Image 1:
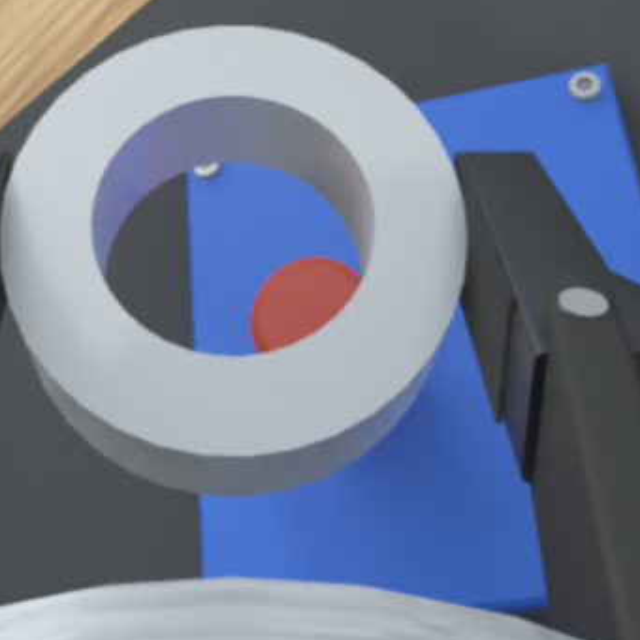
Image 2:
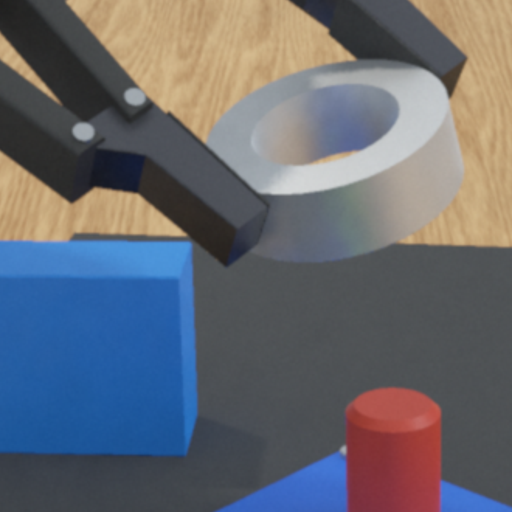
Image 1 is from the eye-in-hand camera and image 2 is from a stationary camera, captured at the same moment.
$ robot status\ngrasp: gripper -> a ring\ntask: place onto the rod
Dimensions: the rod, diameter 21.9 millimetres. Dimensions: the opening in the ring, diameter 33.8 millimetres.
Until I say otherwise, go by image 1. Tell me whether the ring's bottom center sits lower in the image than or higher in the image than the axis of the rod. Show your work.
Bottom at (233, 276), rod at (307, 313)
Gap along the axis ≈ 49.3 mm
Pushed straight on, it lands at (326, 385)
Its miss has a component of 74.4 px toward the bottom of the picture
Scale that way ≈ 5.88 px/mm
Offset = 74.4 / 5.88 = 12.7 mm
=> lower
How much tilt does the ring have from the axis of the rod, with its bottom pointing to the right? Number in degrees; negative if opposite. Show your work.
Bottom at (233, 276)
10 mm back along its center line: (233, 245)
If it were straight, that would be at (208, 247)
The difference has a component of 23.8 px to the right
At about 7.67 px/mm, that's 23.8 / 7.67 = 3.1 mm
Its tail end leans asin(3.1 / 10) = 18° that way, so its bottom points to the left
=> -18
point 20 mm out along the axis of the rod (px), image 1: (274, 270)
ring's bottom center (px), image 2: (343, 191)
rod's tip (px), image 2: (392, 404)
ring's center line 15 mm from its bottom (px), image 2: (328, 135)
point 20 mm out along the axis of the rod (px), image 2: (392, 323)
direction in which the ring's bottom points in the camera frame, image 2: [0.25, 0.83, 0.49]
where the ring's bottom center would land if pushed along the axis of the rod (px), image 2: (345, 391)
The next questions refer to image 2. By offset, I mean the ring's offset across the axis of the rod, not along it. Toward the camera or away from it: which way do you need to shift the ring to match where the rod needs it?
Toward
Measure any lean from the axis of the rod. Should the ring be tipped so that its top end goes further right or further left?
right
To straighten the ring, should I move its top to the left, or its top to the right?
Top to the right
